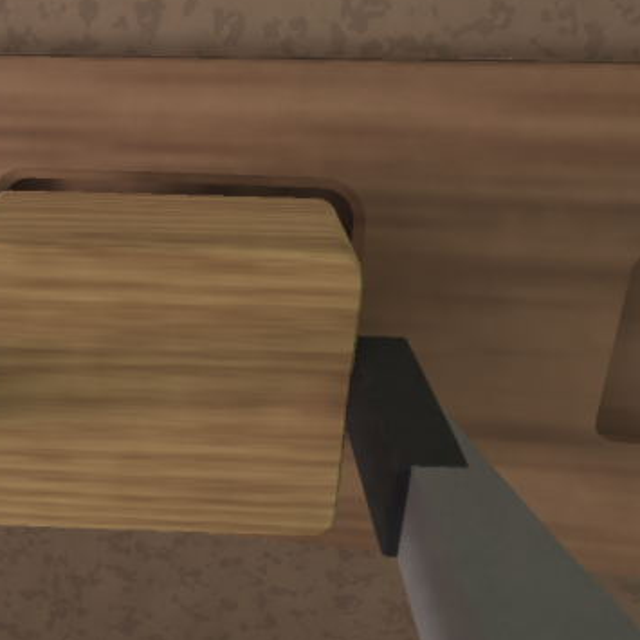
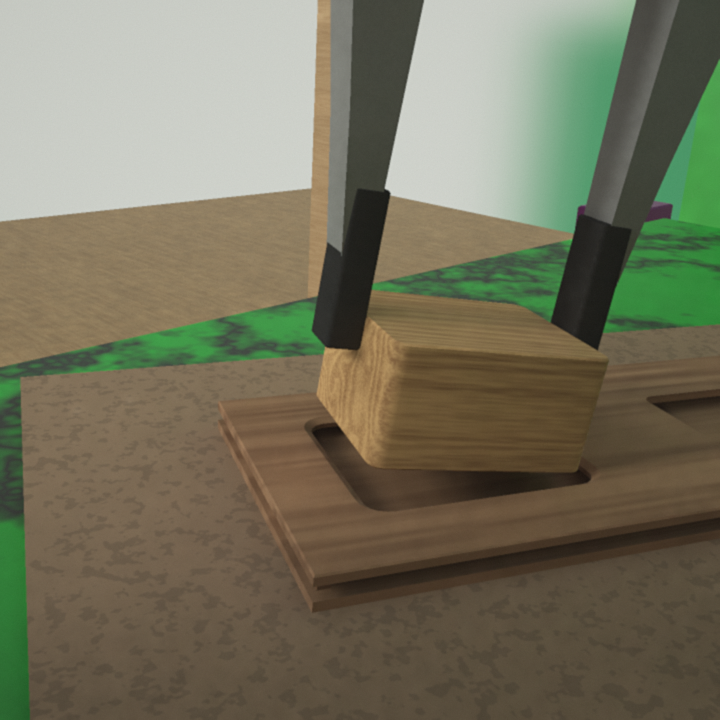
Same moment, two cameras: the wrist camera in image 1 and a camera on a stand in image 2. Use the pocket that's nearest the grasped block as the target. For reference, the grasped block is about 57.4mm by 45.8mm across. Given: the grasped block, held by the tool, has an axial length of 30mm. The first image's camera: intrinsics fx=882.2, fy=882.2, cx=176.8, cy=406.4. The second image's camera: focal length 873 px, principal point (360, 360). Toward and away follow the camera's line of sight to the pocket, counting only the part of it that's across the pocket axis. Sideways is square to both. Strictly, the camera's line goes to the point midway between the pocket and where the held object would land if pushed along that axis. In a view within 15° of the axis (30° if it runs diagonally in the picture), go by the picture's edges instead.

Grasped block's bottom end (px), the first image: (161, 324)
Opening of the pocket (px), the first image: (171, 322)
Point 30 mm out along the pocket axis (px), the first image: (135, 394)
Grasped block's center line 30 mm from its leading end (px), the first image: (150, 401)
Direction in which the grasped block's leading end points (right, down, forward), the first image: [0.04, -0.46, 0.89]
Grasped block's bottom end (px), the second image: (442, 431)
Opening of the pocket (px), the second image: (446, 447)
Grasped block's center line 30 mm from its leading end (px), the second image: (467, 322)
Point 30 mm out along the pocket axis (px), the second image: (457, 338)
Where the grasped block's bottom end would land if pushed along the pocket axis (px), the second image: (440, 446)
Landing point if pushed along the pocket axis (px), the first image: (165, 315)
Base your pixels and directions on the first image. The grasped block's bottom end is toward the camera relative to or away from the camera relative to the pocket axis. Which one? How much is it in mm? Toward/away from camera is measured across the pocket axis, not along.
Toward, 0.7 mm
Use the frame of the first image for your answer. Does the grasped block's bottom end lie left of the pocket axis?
Yes
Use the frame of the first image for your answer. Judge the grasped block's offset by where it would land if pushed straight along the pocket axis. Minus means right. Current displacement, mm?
1.5 mm
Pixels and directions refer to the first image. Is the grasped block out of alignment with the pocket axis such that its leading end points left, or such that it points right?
Left
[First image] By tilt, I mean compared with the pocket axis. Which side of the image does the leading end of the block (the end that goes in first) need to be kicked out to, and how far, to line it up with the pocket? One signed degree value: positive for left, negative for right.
-7°
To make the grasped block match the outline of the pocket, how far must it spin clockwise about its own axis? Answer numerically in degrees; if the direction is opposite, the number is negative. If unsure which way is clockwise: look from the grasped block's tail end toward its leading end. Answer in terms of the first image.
-1
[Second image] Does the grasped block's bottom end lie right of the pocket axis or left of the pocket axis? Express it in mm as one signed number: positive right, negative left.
-1.6
